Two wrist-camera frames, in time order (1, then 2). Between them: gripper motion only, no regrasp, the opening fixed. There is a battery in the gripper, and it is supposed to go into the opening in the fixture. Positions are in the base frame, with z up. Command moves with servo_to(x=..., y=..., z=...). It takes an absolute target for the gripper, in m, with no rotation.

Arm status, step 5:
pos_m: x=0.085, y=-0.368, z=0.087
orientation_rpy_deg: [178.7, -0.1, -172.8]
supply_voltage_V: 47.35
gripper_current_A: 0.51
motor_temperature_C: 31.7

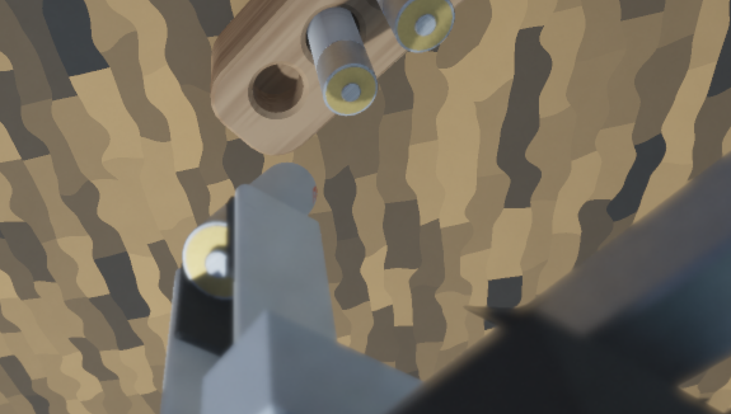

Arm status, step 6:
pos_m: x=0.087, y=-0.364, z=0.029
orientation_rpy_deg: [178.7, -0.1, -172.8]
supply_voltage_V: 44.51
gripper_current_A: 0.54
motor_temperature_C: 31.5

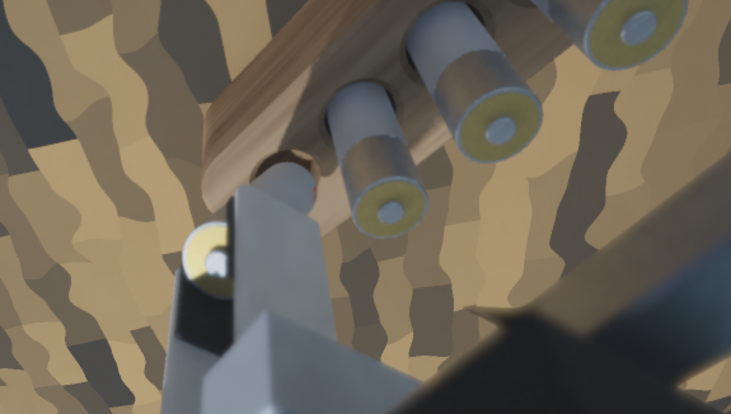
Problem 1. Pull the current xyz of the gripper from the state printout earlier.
x=0.087, y=-0.364, z=0.029
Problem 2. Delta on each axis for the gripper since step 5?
x=0.002, y=0.004, z=-0.058
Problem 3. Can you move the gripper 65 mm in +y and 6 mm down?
servo_to(x=0.087, y=-0.299, z=0.023)
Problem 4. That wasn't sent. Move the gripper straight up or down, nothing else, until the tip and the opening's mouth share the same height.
servo_to(x=0.087, y=-0.364, z=0.022)
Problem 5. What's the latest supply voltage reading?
44.51 V
